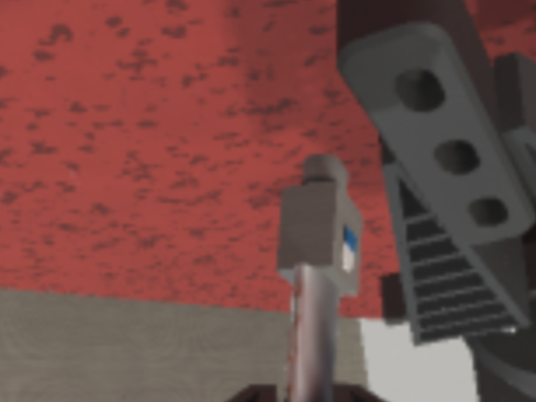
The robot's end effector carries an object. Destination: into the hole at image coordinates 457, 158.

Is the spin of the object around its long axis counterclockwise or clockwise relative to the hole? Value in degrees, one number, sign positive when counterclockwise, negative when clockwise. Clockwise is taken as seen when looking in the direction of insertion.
-6
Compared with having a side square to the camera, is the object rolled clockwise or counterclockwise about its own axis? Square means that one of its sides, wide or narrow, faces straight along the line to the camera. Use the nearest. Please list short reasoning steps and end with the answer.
Across its tip, its midline runs from (309, 168) to (342, 164)
Square to the camera, that would run from (308, 165) to (343, 167)
So it's rolled about 22° counterclockwise
=> counterclockwise
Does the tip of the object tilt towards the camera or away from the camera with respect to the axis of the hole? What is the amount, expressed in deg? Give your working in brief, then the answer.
If it were straight, the object would be seen about 54° from end-on
It's seen about 63° from end-on
Its rear end leans 63 - 54 = 9° away from the camera, so its tip points towards the camera
=> towards, 9°
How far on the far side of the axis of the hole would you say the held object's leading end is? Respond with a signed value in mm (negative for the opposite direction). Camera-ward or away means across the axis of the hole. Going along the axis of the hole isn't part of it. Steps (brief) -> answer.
Tip at (326, 166), hole at (457, 158)
Gap along the axis ≈ 8.3 mm
Pushed straight in, it lands at (326, 125)
Its miss has a component of 38.2 px towards the camera
Scale that way ≈ 3.62 px/mm
Offset = 38.2 / 3.62 = 10.6 mm
=> -10.6
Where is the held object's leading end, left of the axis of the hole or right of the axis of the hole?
left
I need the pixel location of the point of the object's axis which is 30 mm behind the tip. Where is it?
(314, 338)
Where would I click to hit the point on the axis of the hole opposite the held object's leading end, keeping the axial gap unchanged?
(458, 198)
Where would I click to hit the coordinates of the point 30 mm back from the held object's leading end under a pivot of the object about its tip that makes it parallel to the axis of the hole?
(323, 328)
